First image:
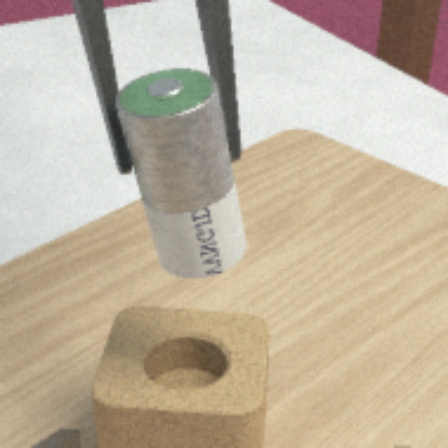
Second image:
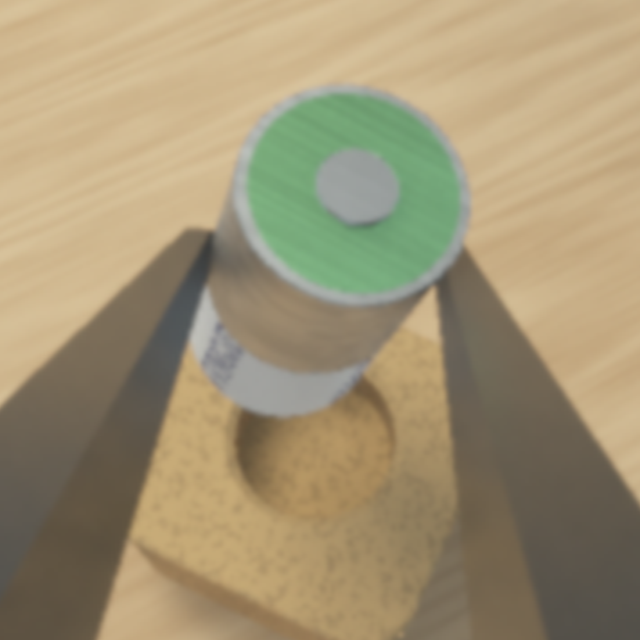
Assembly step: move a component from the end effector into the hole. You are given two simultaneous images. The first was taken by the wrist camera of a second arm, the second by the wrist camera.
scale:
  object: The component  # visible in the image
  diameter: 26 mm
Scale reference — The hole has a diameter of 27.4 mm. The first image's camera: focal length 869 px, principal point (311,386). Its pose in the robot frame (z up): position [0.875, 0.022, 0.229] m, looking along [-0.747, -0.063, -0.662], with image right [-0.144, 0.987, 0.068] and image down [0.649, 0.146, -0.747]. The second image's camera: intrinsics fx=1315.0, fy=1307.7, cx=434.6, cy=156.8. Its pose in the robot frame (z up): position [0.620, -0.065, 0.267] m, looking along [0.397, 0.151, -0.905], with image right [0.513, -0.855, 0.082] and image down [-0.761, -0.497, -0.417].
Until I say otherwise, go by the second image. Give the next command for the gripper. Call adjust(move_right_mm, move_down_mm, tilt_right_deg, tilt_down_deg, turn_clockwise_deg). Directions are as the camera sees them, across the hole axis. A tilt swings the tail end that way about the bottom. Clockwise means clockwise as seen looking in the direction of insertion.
adjust(4.8, 5.6, -10, 0, 0)
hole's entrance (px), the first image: (185,359)
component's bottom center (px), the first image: (202,251)
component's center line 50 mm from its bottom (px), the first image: (165,91)
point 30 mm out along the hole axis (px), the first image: (182,284)
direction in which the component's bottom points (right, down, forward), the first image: [0.10, 0.70, 0.71]
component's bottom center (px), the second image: (282,325)
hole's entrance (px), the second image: (315,435)
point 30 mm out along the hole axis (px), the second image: (315,390)
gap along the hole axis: 44.3 mm
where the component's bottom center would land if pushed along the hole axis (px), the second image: (288,402)
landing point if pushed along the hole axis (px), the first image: (204,366)
